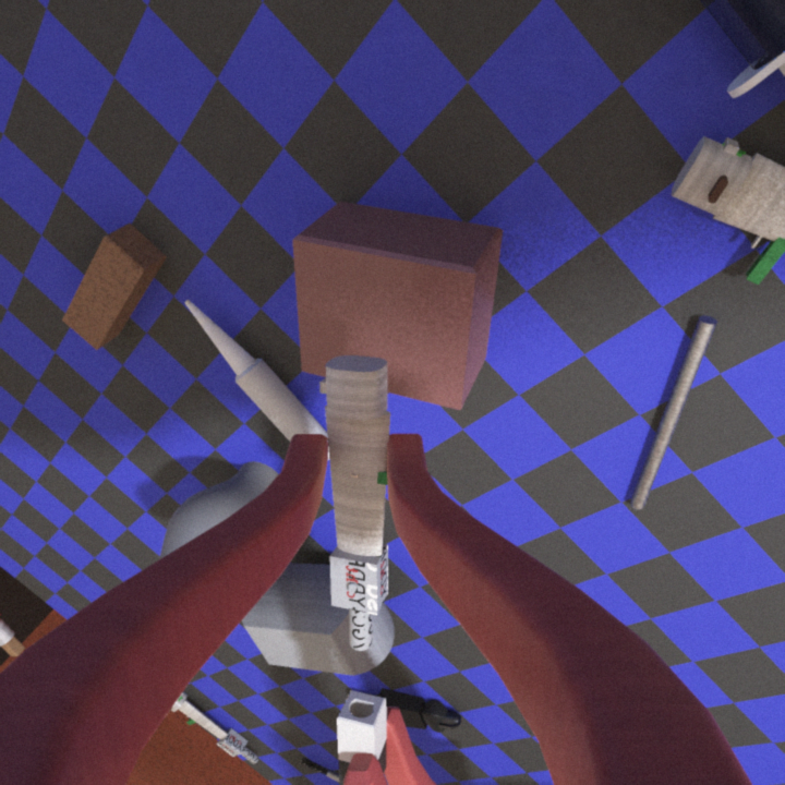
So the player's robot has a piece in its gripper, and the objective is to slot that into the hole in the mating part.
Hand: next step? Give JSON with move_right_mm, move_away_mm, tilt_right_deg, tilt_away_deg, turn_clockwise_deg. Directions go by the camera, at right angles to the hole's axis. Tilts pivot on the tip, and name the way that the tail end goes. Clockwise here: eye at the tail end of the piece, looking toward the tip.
{"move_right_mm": -0.1, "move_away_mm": 0.0, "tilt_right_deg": 0, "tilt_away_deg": 0, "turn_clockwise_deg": 0}
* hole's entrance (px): (361, 707)
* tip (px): (360, 643)
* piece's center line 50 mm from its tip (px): (358, 454)
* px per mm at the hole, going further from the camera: 3.2
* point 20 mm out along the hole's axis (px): (360, 642)
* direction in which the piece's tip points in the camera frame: [0.00, 0.94, 0.34]
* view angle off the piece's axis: 49°
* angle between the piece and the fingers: 90°
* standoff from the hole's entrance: 19.9 mm
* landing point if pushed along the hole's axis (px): (362, 707)
